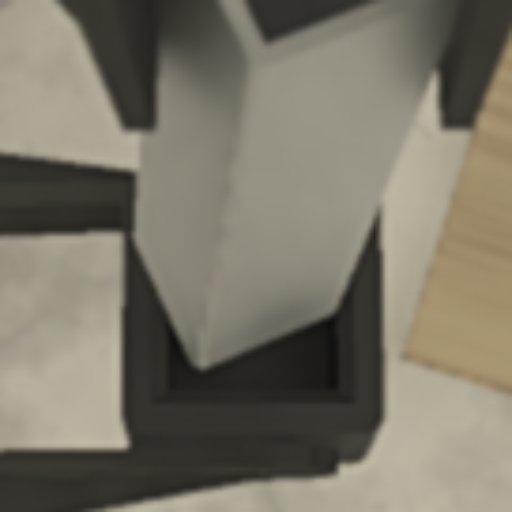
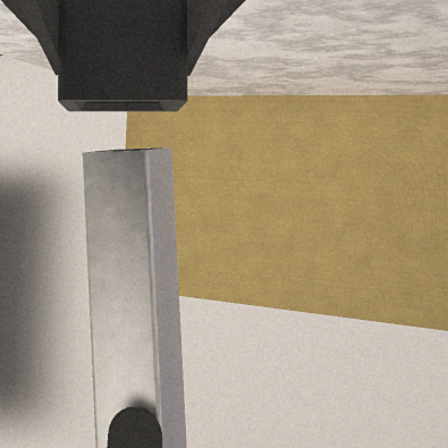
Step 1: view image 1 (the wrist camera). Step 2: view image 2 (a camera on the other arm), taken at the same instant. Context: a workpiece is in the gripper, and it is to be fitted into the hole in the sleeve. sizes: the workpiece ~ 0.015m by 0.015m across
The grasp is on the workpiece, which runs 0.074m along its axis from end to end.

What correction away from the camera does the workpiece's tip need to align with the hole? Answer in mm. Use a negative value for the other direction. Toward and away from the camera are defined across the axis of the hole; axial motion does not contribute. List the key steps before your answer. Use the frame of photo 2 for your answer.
Photo 2: tip at [128, 149], hole at [122, 106]
Photo 1: tip at [235, 270], hole at [253, 304]
Let g be the gap along the axis, d the offset away from photo 2's camera, and s the offset to the right in photo 2
s ≈ 1.2 mm
In photo 2 it looks 9.3 mm out along the axis: 1.0 g + 0.1 d = 9.3
In photo 1 it looks -1.9 mm across the axis (right is positive): 1.0 d - 0.08 s = -1.9
Solving: g = 9.5 mm, d = -1.8 mm
Answer: 1.8
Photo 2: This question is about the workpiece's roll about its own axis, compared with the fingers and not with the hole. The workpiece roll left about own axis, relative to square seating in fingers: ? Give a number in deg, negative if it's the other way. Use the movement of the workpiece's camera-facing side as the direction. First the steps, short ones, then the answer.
Across its tip, its midline runs from [96, 151] to [161, 148]
Square in the fingers, that would run from [92, 151] to [163, 148]
So it's rolled about 25° left
Answer: 25
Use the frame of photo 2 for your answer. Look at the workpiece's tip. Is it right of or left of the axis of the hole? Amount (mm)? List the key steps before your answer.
Tip at [128, 149], hole at [122, 106]
Gap along the axis ≈ 9.5 mm
Pushed straight in, it lands at [128, 105]
Its miss has a component of 5.4 px right
Scale that way ≈ 4.64 px/mm
Offset = 5.4 / 4.64 = 1.2 mm
Answer: 1.2 mm right
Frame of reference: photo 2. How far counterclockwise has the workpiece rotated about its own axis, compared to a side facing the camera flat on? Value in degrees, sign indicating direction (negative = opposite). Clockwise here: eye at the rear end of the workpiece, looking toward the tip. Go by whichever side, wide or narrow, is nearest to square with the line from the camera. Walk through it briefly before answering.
Across its tip, its midline runs from [96, 151] to [161, 148]
Square to the camera, that would run from [92, 151] to [163, 148]
So it's rolled about 24° counterclockwise
Answer: 24
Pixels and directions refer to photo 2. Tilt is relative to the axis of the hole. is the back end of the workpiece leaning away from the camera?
yes
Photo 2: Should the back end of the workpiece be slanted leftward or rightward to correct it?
It should be slanted leftward.
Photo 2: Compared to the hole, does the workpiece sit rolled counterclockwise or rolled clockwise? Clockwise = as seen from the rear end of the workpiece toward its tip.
Counterclockwise
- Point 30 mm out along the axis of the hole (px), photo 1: [258, 225]
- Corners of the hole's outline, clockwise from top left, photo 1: [167, 222], [337, 222], [339, 387], [166, 388]
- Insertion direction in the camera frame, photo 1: [-0.03, 0.22, 0.97]
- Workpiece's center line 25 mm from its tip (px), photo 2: [133, 267]
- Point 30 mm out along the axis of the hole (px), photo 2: [122, 246]
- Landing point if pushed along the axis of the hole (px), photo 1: [234, 293]
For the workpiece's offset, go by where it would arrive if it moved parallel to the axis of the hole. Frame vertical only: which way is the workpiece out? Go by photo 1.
Toward the top
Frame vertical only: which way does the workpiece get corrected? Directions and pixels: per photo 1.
Toward the bottom
